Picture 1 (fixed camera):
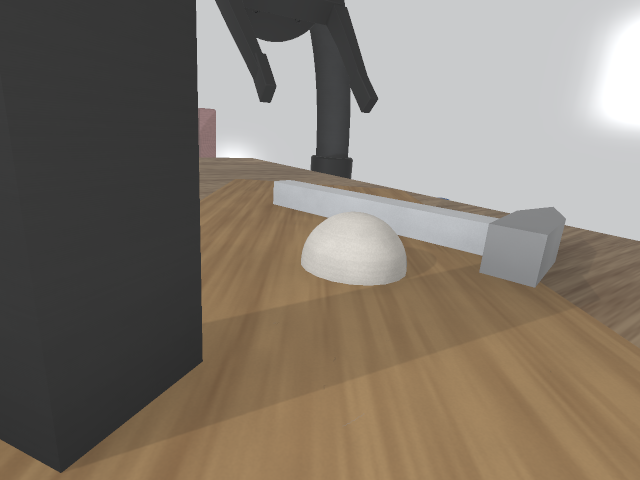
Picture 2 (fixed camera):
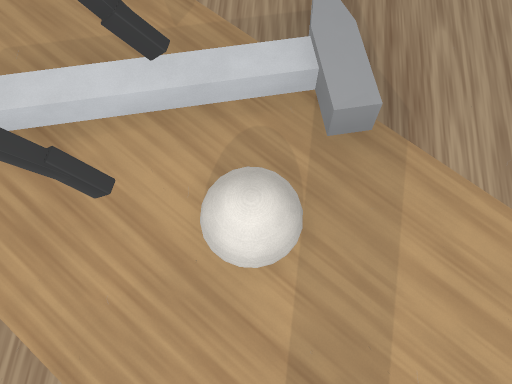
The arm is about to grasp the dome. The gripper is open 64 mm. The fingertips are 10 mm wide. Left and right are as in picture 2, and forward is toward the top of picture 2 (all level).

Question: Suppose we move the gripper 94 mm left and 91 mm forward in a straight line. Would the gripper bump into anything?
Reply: No
